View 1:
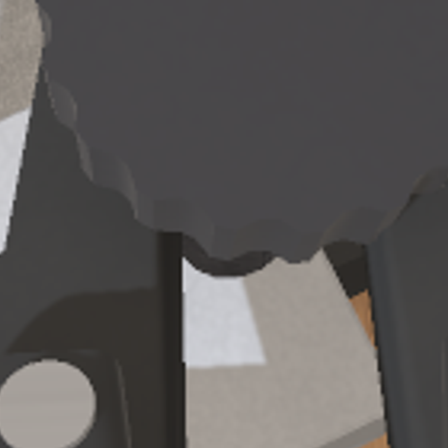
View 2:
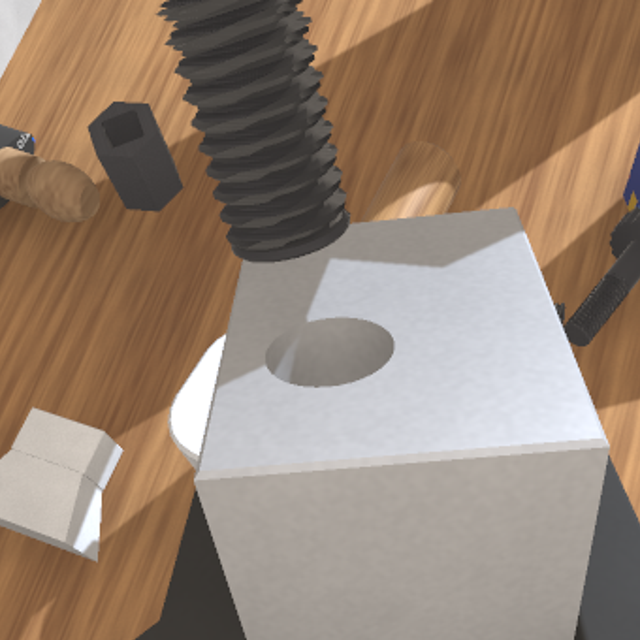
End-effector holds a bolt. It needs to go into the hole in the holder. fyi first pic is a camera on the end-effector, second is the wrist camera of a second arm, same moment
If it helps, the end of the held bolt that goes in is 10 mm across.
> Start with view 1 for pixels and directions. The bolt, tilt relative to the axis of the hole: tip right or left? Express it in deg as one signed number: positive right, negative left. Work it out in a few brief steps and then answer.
Tip at (228, 222)
30 mm back along its center line: (254, 99)
If it were straight, that would be at (200, 100)
The difference has a component of 52.7 px right
At about 16.5 px/mm, that's 52.7 / 16.5 = 3.2 mm
Its rear end leans asin(3.2 / 30) = 6° that way, so its tip points left
Answer: -6

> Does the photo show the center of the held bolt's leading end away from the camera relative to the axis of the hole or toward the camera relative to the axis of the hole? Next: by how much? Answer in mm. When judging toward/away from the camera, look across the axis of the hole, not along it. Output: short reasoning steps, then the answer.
View 1: tip at (228, 222), hole at (181, 196)
View 2: tip at (291, 237), hole at (329, 350)
Let g be the gap along the axis, d the offset away from view 1's camera, and s the offset to the right in view 1
s ≈ 3.2 mm
In view 1 it looks -3.3 mm out along the axis: 0.28 g + 0.96 d - 0.05 s = -3.3
In view 2 it looks 8.9 mm out along the axis: 0.87 g - 0.48 d + 0.13 s = 8.9
Solving: g = 6.8 mm, d = -5.3 mm
Answer: toward, 5.3 mm

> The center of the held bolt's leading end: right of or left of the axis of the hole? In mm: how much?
right, 3.2 mm
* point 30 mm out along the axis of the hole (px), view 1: (141, 77)
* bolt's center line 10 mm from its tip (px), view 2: (254, 93)
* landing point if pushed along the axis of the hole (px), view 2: (304, 317)
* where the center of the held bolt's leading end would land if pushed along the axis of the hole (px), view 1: (232, 241)

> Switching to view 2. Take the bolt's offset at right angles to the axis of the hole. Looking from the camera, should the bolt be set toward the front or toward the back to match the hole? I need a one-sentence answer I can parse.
It should be set toward the front.
